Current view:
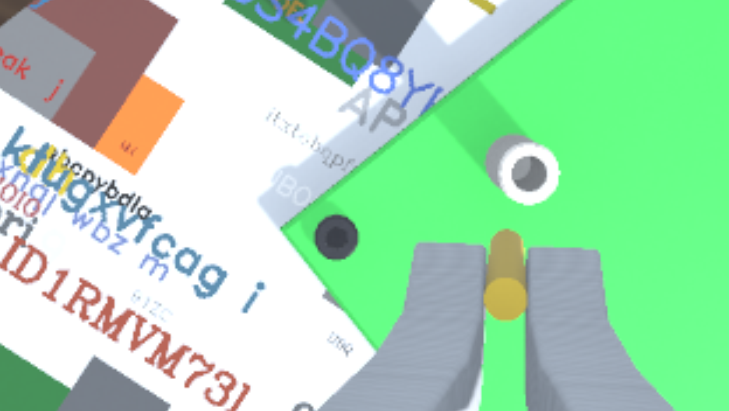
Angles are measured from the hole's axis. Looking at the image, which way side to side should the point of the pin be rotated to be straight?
Left

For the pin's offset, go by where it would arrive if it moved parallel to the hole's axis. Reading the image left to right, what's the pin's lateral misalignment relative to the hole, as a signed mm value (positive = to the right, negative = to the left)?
-3.3 mm

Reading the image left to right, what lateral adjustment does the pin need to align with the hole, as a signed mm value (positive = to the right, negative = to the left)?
+3.3 mm

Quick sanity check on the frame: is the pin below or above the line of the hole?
Below

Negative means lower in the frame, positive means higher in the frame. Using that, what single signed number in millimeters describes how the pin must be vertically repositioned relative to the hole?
+8.7 mm

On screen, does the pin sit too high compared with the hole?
No
